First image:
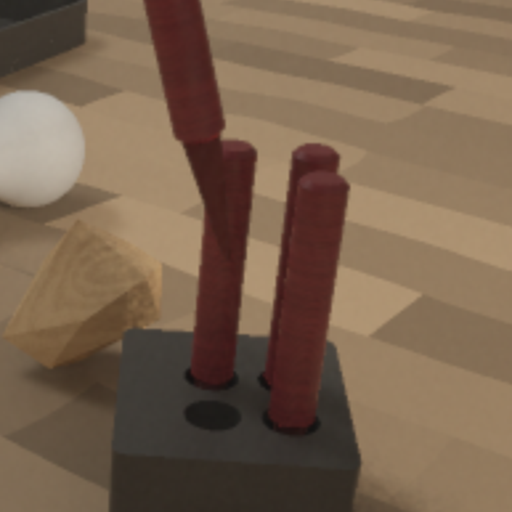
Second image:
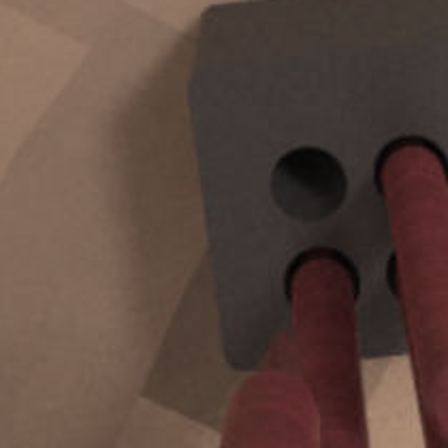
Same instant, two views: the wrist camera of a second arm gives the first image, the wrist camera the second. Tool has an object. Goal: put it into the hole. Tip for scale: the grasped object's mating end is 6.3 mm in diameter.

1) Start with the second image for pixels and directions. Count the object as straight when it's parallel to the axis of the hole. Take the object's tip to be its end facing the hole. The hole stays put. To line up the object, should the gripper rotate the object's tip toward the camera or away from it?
Rotate the tip 16° toward the camera.

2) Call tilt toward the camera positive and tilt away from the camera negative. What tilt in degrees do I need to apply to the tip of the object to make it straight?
+16°

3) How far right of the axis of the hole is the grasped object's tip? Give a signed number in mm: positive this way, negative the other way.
-3.5

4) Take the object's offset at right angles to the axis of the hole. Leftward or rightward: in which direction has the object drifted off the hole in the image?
Leftward

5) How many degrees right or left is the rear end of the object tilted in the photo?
2° left.

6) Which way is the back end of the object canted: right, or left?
It's canted left.
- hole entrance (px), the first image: x=212, y=415
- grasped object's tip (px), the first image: x=227, y=258
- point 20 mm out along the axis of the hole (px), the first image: x=222, y=316
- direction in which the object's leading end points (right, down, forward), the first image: [0.26, 0.84, 0.48]
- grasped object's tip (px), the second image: x=284, y=335
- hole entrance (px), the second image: x=308, y=184
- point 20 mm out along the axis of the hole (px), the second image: x=313, y=269
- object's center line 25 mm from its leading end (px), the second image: x=271, y=436
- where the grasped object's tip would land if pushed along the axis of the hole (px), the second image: x=282, y=183
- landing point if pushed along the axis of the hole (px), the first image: x=210, y=425
